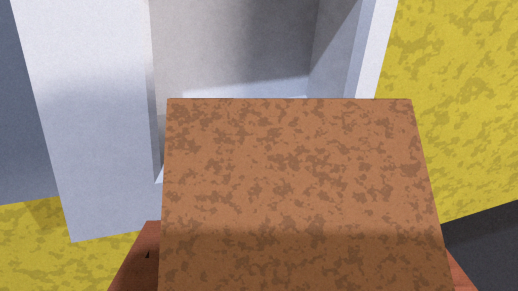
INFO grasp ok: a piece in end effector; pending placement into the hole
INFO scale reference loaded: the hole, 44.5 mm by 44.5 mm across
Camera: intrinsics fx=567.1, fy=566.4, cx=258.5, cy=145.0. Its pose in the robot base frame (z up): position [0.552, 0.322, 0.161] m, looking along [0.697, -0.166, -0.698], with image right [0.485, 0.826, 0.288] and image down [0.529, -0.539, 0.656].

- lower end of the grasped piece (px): (279, 158)
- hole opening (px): (258, 88)
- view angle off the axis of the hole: 40.5 degrees
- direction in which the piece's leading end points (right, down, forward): [-0.05, -0.85, 0.52]
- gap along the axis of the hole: 14.8 mm
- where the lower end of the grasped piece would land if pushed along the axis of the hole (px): (258, 114)
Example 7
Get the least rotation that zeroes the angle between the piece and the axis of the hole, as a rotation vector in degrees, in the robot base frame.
[-20, -6, 0]
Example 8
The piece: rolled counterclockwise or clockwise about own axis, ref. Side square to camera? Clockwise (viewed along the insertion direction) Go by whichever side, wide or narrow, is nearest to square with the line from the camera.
clockwise
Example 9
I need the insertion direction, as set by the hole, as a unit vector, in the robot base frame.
[0.00, 0.00, -1.00]
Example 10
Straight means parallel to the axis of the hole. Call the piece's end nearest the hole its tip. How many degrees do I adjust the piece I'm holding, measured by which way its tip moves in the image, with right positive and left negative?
-18.0°
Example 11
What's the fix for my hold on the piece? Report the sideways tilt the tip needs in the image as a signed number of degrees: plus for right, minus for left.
-18.0°
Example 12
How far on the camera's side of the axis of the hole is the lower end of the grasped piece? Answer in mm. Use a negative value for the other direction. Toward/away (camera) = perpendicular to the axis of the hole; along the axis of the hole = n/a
-7.0
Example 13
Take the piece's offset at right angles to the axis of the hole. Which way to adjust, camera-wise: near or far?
Near.
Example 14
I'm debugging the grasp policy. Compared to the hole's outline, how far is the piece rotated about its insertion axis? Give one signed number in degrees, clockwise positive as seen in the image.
-2.7°
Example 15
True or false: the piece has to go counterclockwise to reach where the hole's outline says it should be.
False.
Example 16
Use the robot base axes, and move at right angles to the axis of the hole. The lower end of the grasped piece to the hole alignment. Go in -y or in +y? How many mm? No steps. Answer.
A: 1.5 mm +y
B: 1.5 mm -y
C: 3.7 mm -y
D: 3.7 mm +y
D
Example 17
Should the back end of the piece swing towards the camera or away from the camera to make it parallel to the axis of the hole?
towards
